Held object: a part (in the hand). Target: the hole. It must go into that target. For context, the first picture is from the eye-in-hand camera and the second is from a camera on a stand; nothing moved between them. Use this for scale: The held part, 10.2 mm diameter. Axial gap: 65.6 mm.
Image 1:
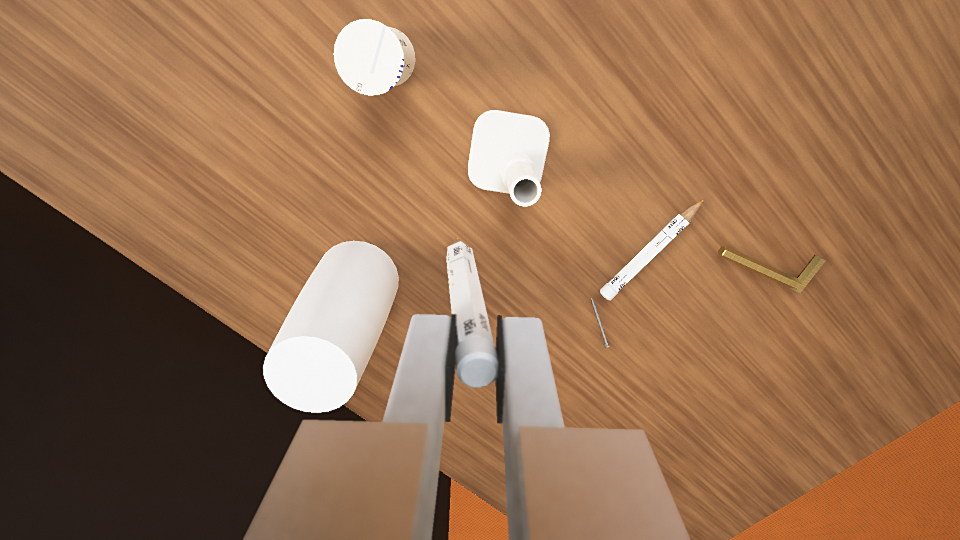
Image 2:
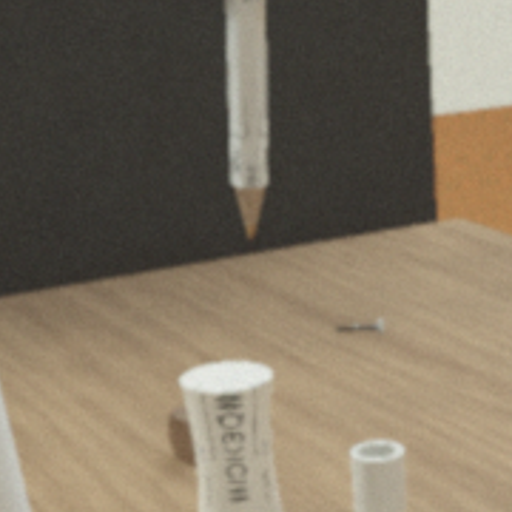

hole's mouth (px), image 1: (525, 191)
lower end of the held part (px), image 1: (456, 238)
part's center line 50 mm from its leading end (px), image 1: (466, 298)
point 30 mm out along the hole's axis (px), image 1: (532, 207)
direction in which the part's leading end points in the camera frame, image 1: [-0.10, -0.43, 0.90]
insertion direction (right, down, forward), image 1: [-0.02, -0.42, 0.91]
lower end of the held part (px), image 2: (251, 237)
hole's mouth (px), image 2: (377, 450)
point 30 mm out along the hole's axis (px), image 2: (371, 357)
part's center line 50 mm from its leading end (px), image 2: (246, 59)
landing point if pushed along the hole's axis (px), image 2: (271, 446)
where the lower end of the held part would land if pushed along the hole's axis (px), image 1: (459, 194)

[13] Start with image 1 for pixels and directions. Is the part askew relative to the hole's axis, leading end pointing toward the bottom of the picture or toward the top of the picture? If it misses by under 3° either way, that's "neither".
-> neither

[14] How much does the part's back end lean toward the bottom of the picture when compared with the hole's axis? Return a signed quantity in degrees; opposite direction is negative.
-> 1

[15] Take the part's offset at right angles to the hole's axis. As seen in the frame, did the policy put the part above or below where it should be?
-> Below

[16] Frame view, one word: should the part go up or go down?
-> up

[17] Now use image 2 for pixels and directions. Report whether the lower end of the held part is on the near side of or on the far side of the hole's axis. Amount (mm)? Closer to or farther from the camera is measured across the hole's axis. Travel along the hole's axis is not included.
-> far side, 9.9 mm

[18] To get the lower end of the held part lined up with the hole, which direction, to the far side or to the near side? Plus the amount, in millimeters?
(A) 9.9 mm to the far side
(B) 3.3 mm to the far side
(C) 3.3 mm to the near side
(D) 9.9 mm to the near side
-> D
